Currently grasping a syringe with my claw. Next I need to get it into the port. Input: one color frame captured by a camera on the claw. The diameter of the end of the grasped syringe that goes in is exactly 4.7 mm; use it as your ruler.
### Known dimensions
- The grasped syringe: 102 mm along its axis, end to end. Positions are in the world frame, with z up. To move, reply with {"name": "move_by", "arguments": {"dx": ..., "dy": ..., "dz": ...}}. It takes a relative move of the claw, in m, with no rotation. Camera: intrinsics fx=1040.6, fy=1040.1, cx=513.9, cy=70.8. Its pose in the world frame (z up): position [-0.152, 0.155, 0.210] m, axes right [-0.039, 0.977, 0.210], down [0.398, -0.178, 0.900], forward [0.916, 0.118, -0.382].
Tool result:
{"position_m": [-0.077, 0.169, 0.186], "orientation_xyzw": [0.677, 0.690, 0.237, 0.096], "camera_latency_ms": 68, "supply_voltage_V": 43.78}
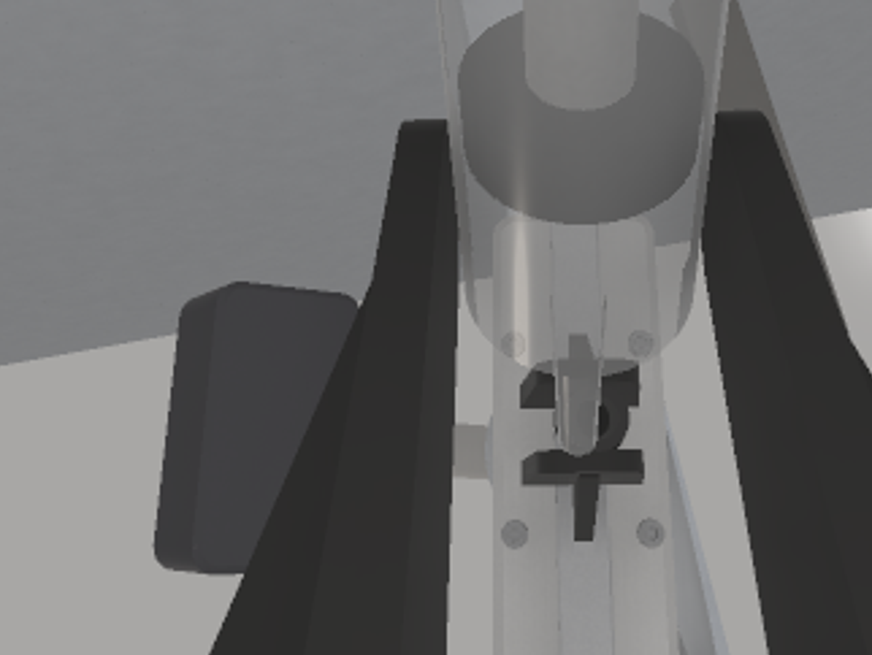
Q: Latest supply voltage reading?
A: 43.78 V
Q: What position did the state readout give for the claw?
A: [-0.077, 0.169, 0.186]
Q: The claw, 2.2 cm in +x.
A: {"name": "move_by", "arguments": {"dx": 0.022, "dy": 0.000, "dz": 0.000}}
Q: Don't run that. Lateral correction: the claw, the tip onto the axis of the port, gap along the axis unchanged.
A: {"name": "move_by", "arguments": {"dx": 0.000, "dy": 0.004, "dz": -0.002}}
